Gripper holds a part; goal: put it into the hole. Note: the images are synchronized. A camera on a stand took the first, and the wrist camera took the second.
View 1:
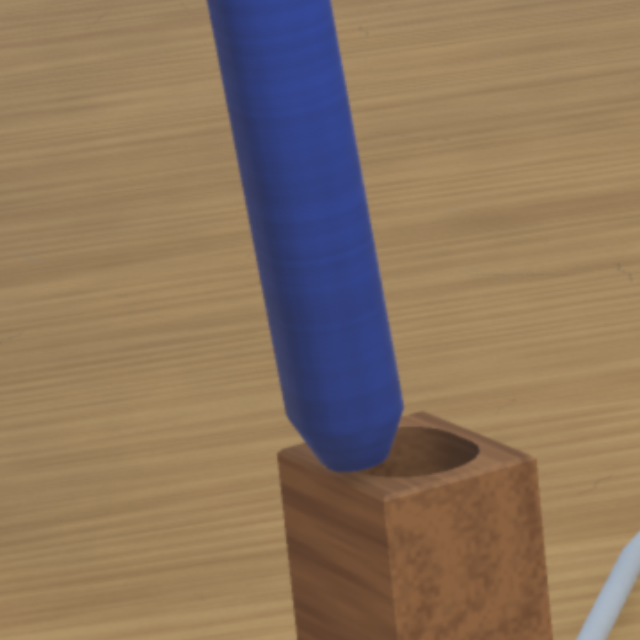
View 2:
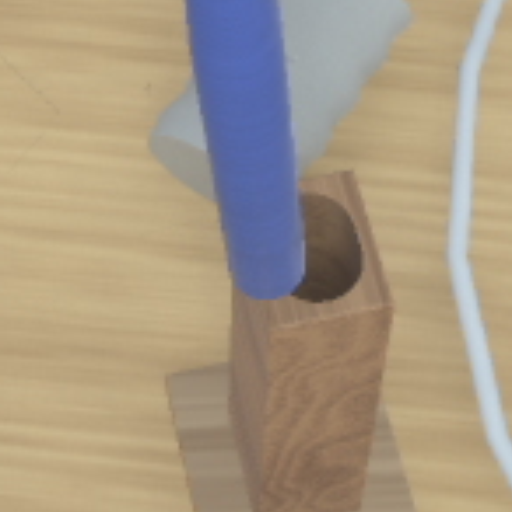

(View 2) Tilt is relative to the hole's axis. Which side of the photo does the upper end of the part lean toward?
The left.

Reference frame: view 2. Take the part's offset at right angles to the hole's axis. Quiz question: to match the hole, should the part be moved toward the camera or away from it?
Away from it

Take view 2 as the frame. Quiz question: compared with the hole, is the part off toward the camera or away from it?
Toward it

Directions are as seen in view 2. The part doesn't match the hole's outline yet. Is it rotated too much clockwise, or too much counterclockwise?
It's rotated too much clockwise.

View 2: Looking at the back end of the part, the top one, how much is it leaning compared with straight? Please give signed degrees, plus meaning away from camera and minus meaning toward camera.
-2°

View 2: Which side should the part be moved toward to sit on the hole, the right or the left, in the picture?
right
